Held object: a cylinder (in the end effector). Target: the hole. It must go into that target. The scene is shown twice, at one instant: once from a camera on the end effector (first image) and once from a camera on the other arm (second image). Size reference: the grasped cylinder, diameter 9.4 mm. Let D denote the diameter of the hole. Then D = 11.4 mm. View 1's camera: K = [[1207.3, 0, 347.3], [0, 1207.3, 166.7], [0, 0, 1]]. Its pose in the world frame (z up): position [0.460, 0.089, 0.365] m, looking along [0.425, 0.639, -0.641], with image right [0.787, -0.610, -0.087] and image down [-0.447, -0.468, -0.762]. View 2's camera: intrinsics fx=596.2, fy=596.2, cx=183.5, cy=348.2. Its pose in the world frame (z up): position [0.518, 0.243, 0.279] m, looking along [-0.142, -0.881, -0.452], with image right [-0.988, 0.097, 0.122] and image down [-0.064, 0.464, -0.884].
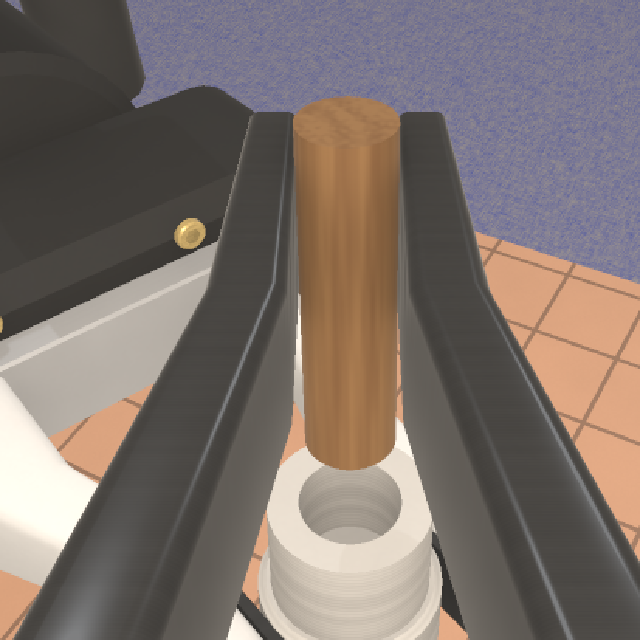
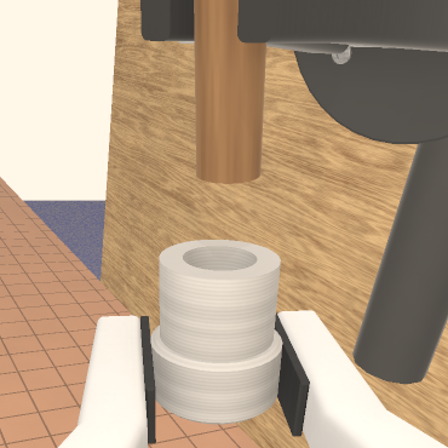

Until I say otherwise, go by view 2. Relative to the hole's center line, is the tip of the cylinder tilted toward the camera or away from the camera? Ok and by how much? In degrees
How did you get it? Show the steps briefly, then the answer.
If it were straight, the cylinder would be seen about 79° from end-on
It's seen about 74° from end-on
Its rear end leans 79 - 74 = 5° toward the camera, so its tip points away from the camera
=> Away, 5°
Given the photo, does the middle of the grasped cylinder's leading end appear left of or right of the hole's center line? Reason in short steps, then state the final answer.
Tip at x=228, y=174, hole at x=219, y=257
Gap along the axis ≈ 12.3 mm
Pushed straight in, it lands at x=224, y=254
Its miss has a component of 4.8 px right
Scale that way ≈ 6.5 px/mm
Offset = 4.8 / 6.5 = 0.7 mm
=> Right
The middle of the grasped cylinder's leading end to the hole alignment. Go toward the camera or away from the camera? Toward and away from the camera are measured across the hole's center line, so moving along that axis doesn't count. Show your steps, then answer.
View 2: tip at x=228, y=174, hole at x=219, y=257
View 1: tip at x=350, y=436, hole at x=350, y=500
Let g be the gap along the axis, d the offset away from view 2's camera, and s the offset to the right in view 2
s ≈ 0.7 mm
In view 2 it looks 12.1 mm out along the axis: 0.95 g + 0.32 d = 12.1
In view 1 it looks 6.4 mm out along the axis: 0.62 g - 0.69 d - 0.37 s = 6.4
Solving: g = 12.3 mm, d = 1.4 mm
=> Toward
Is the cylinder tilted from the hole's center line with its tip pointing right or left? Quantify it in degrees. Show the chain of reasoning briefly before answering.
Tip at x=228, y=174
20 mm back along its center line: x=230, y=17
If it were straight, that would be at x=235, y=16
The difference has a component of 4.9 px left
At about 7.78 px/mm, that's 4.9 / 7.78 = 0.6 mm
Its rear end leans asin(0.6 / 20) = 2° that way, so its tip points right
=> Right, 2°
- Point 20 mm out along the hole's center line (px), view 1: x=350, y=372
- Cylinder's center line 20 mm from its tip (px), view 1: x=348, y=280
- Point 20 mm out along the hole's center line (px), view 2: x=225, y=118
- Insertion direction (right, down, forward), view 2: [-0.01, 0.89, 0.46]
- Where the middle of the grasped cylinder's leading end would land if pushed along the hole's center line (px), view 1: x=350, y=512
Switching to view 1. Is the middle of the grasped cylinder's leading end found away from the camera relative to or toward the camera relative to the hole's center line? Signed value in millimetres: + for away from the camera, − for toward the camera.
-1.6
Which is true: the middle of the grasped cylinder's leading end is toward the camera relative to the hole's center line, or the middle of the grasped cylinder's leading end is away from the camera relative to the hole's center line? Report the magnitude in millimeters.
Toward, 1.6 mm
